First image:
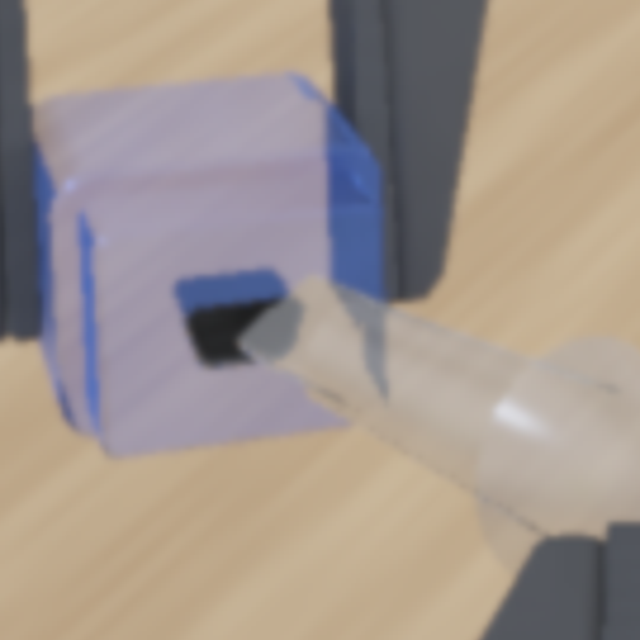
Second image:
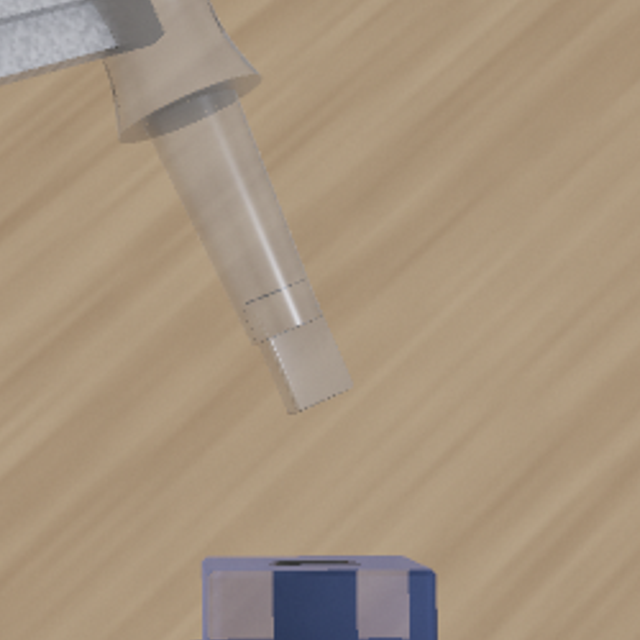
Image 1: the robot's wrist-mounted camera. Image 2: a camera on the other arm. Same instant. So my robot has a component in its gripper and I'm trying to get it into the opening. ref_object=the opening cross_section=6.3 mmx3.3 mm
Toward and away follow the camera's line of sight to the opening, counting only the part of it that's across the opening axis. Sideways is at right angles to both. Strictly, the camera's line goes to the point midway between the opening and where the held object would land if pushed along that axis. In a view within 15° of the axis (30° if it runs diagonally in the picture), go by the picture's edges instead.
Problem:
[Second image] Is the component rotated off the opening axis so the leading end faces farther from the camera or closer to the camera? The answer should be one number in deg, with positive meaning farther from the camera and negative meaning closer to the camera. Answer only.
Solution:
2.9
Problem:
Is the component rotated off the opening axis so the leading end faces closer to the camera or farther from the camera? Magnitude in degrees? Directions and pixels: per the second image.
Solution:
2.9 degrees farther
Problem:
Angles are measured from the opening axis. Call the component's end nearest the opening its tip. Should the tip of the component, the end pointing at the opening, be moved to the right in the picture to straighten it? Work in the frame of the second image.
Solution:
No
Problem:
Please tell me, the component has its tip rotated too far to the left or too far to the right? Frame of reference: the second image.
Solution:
Too far to the right.
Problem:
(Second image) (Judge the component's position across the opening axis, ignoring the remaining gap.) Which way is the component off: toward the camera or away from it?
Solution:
Toward the camera, 5 mm.
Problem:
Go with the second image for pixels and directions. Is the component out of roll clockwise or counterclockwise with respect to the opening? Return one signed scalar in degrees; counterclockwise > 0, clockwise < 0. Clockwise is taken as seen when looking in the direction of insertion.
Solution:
28.8
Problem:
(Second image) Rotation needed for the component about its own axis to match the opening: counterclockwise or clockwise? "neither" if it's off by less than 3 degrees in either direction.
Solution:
clockwise
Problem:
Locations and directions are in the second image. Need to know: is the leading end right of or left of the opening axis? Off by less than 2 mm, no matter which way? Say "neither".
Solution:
neither
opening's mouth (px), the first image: [245, 333]
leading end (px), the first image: [284, 323]
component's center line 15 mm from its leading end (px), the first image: [460, 405]
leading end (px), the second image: [318, 402]
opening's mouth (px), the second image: [313, 562]
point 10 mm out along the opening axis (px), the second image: [311, 430]
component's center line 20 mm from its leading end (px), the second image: [209, 154]
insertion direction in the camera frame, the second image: [0.01, 1.00, -0.08]
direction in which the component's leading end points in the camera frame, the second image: [0.40, 0.92, -0.06]
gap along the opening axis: 12 mm
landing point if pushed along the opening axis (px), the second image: [320, 568]
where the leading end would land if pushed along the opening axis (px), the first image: [242, 249]
